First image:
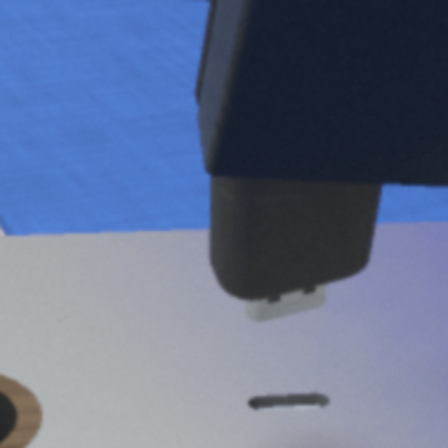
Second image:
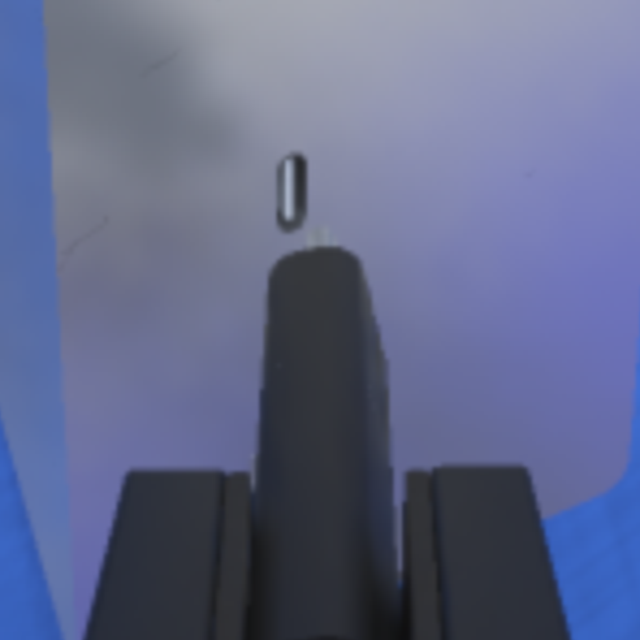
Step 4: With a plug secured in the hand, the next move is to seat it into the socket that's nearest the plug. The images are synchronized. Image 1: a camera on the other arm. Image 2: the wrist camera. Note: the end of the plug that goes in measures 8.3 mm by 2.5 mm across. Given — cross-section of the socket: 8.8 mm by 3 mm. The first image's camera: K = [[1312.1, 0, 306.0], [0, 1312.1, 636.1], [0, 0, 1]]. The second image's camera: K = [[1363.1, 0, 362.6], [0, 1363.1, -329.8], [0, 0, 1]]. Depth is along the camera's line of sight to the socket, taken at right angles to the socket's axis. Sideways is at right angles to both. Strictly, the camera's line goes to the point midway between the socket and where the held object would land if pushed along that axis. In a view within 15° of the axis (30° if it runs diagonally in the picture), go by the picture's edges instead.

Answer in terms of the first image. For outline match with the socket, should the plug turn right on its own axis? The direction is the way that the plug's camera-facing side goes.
No
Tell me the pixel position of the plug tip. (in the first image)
[285, 306]
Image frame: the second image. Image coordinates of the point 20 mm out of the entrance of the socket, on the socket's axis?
[385, 331]
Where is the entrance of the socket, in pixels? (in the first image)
[289, 401]
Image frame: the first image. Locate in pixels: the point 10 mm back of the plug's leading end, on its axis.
[292, 237]
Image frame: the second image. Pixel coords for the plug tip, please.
[328, 265]
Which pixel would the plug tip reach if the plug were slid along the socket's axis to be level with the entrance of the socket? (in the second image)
[277, 188]
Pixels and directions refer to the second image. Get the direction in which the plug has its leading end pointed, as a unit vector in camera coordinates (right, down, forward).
[-0.02, -0.24, 0.97]
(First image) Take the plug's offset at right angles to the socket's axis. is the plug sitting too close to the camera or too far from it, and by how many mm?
too close to the camera, 2 mm
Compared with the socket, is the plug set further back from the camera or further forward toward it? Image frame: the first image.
Further forward
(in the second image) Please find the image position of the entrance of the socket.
[291, 193]
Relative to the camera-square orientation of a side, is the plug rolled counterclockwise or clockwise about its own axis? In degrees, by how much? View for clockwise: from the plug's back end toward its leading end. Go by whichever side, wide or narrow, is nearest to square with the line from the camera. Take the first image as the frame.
24° counterclockwise
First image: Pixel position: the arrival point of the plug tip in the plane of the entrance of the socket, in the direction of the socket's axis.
[282, 409]
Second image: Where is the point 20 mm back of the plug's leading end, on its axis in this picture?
[327, 444]
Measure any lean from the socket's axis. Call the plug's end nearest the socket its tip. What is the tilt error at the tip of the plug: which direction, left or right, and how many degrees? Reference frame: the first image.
Left, 2°
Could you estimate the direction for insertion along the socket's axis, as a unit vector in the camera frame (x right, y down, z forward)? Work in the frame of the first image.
[-0.04, 0.75, 0.66]
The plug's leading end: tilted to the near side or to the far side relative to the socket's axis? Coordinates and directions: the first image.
Far side
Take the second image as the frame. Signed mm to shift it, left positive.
-1 mm
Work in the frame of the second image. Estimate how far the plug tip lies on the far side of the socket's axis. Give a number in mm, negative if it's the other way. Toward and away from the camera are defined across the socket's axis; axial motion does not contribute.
-2
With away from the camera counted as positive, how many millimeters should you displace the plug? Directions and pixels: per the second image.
2 mm
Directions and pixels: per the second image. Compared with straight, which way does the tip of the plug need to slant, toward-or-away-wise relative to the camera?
Toward the camera
